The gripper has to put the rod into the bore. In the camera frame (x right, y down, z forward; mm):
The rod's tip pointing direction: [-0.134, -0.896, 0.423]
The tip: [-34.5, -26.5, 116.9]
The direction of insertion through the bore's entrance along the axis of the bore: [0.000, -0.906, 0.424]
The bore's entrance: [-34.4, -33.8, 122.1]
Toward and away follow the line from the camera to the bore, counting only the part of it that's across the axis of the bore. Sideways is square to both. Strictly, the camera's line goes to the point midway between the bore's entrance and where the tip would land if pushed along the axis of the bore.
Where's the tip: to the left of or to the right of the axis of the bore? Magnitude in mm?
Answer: 0.6 mm left
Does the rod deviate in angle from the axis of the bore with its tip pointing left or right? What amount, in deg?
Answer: 7° left
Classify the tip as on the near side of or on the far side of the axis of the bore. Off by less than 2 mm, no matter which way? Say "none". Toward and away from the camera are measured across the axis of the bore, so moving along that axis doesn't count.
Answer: none
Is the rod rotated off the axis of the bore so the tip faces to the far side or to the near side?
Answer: Far side
